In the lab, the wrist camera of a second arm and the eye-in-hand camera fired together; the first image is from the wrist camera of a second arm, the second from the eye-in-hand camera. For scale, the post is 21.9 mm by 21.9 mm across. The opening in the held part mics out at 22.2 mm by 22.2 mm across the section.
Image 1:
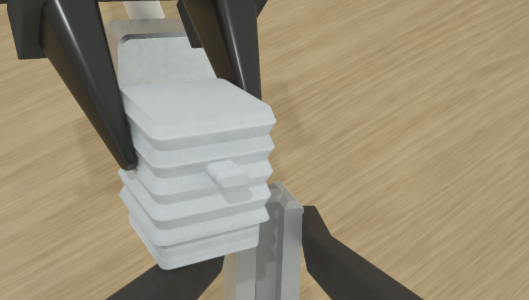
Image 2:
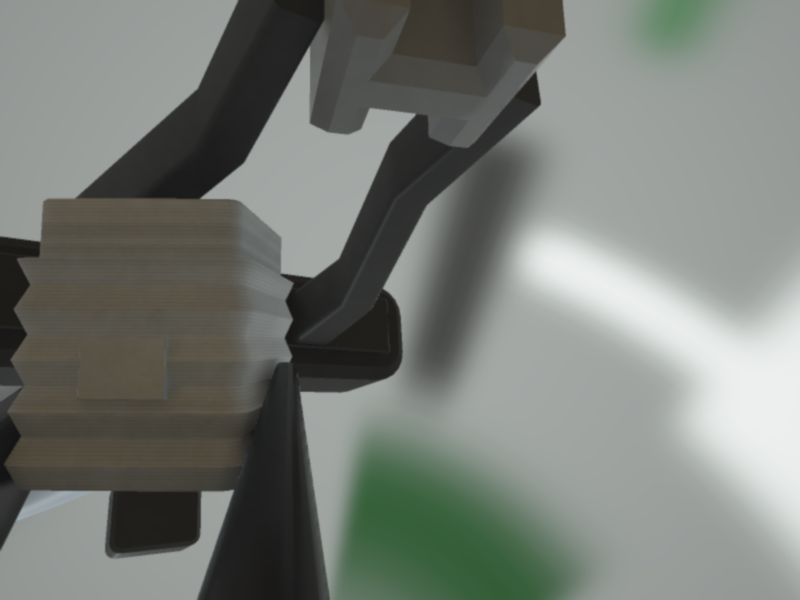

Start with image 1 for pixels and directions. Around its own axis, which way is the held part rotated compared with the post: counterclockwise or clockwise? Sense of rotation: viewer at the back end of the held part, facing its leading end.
Counterclockwise
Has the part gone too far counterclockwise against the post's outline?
Yes
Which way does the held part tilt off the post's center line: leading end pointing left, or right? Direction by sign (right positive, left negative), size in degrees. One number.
-1
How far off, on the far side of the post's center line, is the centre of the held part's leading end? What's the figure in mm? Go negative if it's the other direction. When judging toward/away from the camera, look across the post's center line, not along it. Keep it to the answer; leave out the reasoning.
-39.7
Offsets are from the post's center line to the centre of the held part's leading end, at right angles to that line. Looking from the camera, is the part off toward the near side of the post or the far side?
Near side
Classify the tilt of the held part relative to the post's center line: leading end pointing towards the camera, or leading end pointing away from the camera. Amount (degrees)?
Away, 6°
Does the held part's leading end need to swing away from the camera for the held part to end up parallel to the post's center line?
No
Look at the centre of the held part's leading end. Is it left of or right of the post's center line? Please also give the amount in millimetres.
Left, 20.3 mm
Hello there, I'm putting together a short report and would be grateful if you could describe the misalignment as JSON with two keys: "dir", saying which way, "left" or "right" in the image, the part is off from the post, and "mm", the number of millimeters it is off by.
{"dir": "left", "mm": 20.3}
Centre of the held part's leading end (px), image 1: (192, 232)
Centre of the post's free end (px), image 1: (262, 192)
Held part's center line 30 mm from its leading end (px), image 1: (193, 124)
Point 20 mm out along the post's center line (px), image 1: (264, 133)
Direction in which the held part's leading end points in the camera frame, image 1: [-0.06, 0.92, 0.39]
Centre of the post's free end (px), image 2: (422, 102)
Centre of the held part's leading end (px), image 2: (179, 221)
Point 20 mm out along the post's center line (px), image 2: (428, 282)
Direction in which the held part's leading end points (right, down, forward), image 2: [0.00, -1.00, 0.08]
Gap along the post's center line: 3.7 mm
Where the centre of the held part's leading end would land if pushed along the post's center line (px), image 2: (180, 198)
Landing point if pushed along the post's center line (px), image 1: (192, 245)
